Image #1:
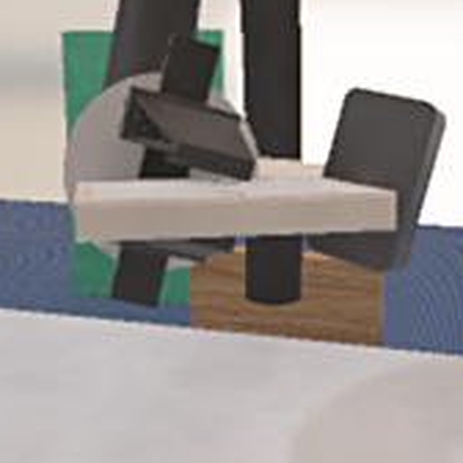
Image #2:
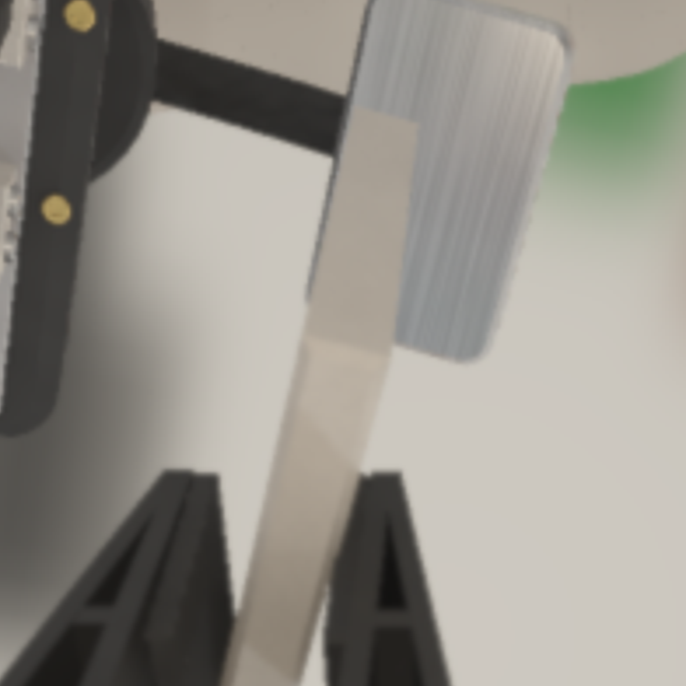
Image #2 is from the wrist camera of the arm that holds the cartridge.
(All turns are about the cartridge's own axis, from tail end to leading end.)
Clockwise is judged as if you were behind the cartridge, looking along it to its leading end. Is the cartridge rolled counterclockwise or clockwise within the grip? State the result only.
Clockwise

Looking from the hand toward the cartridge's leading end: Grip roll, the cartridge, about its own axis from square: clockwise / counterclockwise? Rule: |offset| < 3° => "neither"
Clockwise
